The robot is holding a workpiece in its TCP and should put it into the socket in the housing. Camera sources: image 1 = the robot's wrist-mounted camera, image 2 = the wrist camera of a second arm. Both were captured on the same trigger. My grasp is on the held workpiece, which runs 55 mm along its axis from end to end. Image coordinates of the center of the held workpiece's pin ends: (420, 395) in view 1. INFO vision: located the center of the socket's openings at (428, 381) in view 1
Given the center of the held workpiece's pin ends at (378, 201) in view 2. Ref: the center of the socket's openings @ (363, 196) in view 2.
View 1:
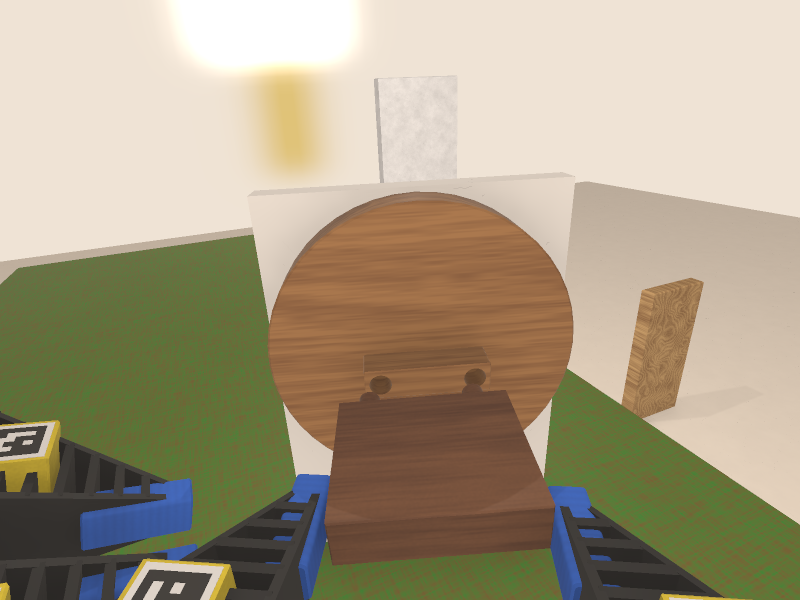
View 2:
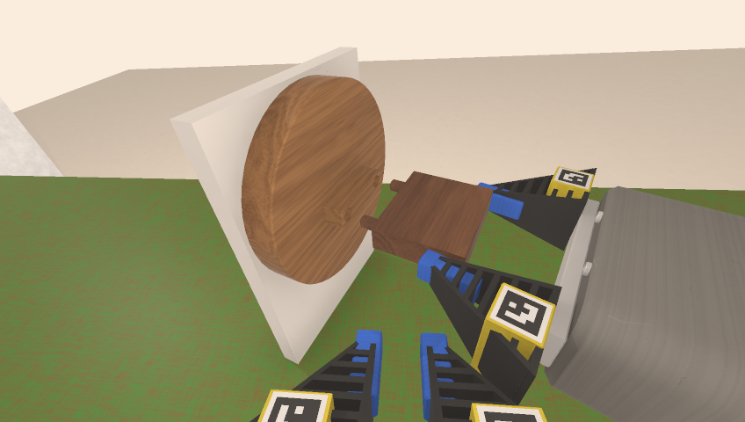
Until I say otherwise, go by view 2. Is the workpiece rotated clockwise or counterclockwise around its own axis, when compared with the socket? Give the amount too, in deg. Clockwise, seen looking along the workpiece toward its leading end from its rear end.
1° counterclockwise

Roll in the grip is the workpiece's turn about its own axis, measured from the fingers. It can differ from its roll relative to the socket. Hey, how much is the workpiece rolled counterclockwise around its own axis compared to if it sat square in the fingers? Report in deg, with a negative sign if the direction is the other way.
+2

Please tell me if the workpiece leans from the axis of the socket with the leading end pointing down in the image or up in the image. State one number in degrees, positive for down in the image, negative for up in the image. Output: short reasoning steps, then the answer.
Leading end at (378, 201)
50 mm back along its center line: (469, 227)
If it were straight, that would be at (470, 224)
The difference has a component of 3.4 px down in the image
At about 2.05 px/mm, that's 3.4 / 2.05 = 1.7 mm
Its rear end leans asin(1.7 / 50) = 2° that way, so its leading end points up in the image
So: -2

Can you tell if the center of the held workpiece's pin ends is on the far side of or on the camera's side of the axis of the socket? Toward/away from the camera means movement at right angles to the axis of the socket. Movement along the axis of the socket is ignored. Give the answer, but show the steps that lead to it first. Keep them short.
View 2: leading end at (378, 201), socket at (363, 196)
View 1: leading end at (420, 395), socket at (428, 381)
Let g be the gap along the axis, d the offset away from view 2's camera, and s the offset downward in view 2
s ≈ 0.6 mm
In view 2 it looks 8.7 mm out along the axis: 0.91 g + 0.42 d = 8.7
In view 1 it looks -3.5 mm across the axis (right is positive): 0.64 d - 0.77 s = -3.5
Solving: g = 11.8 mm, d = -4.7 mm
So: Camera's side

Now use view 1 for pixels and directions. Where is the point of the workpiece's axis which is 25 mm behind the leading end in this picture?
(428, 446)

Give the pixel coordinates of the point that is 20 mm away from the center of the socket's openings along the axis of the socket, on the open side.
(436, 415)

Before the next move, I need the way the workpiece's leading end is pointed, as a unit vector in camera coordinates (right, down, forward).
[-0.03, -0.41, 0.91]

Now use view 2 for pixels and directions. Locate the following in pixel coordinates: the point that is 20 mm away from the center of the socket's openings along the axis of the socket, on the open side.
(395, 204)

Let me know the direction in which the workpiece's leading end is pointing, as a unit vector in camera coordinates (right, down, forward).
[-0.88, -0.27, 0.39]

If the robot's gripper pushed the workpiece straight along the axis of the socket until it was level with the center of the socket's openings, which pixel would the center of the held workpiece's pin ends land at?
(359, 197)

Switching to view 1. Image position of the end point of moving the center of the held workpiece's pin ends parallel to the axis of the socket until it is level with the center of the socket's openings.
(417, 376)
